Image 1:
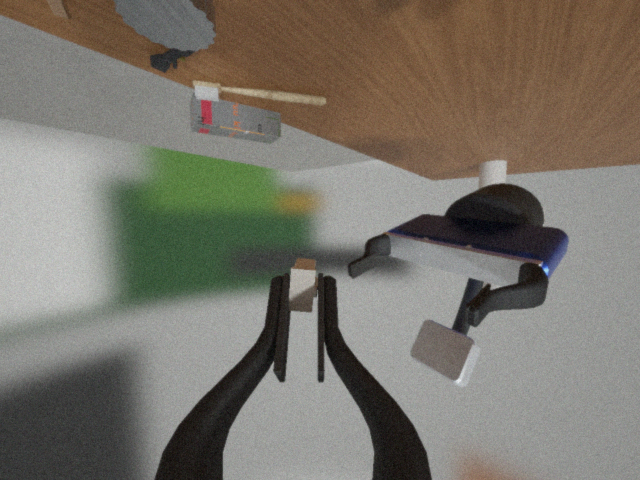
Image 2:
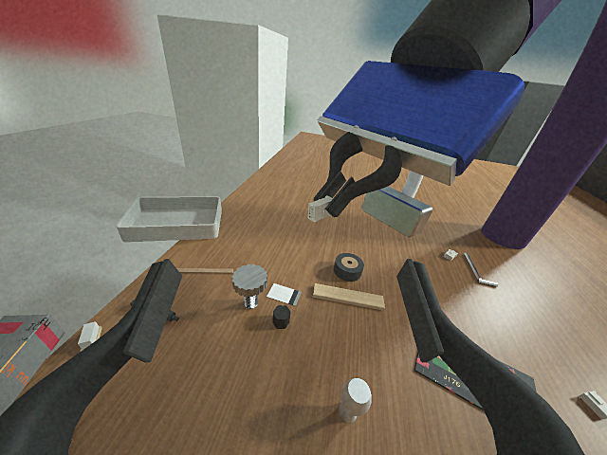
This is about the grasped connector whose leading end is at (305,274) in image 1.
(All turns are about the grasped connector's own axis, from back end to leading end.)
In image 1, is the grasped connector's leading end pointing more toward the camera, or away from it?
Away

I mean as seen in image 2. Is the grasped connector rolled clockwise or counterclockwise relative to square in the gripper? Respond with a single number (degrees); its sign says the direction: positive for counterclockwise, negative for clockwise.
5

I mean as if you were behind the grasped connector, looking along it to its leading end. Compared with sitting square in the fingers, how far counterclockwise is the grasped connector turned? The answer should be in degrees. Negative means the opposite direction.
-5
